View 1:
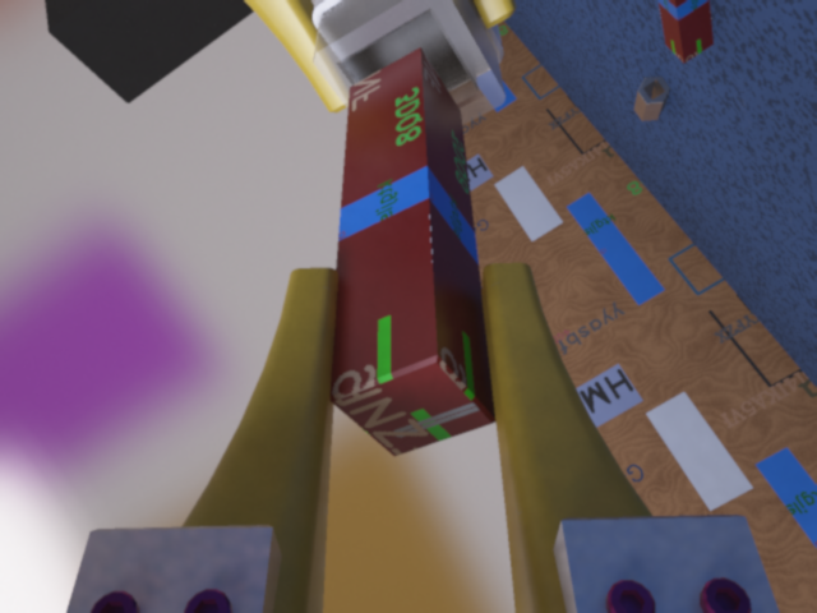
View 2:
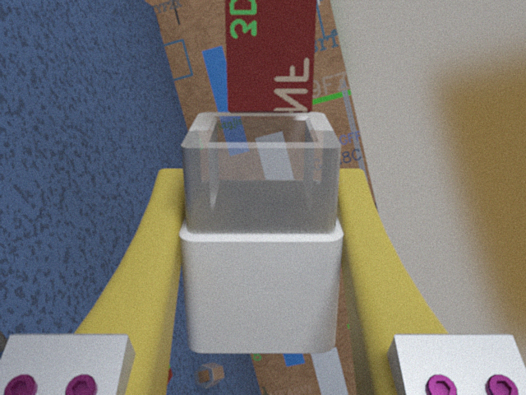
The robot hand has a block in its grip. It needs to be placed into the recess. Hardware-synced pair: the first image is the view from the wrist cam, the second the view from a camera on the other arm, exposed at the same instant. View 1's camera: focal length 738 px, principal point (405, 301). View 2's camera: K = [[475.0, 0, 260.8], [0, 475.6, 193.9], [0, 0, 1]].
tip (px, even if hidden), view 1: (406, 97)
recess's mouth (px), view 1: (411, 79)
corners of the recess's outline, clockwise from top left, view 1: (341, 64), (430, 12), (478, 94), (395, 138)
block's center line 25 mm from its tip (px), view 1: (407, 172)
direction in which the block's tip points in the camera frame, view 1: [-0.01, -0.72, 0.69]
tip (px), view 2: (269, 104)
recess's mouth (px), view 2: (261, 127)
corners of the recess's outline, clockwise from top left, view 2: (216, 116), (305, 116), (314, 141), (207, 141)
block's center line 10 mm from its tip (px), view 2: (269, 55)
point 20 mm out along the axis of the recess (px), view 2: (261, 28)
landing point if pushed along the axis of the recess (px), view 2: (269, 127)
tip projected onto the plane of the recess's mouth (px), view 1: (405, 85)

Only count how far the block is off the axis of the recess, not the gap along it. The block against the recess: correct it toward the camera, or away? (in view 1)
toward the camera

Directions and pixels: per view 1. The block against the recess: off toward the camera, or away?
away

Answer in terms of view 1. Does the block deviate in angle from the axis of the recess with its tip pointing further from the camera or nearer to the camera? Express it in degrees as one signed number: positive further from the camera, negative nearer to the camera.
0

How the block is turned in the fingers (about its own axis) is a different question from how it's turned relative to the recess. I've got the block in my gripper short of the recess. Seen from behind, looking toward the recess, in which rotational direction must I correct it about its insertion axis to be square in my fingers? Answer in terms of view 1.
Clockwise

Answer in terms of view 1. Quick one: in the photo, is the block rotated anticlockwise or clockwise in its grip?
It's rotated anticlockwise in its grip.

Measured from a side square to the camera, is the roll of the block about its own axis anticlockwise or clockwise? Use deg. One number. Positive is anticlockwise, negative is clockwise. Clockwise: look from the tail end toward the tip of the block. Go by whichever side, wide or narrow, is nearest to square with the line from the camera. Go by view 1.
+30

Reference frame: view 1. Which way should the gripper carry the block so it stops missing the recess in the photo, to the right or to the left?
It should carry it to the right.
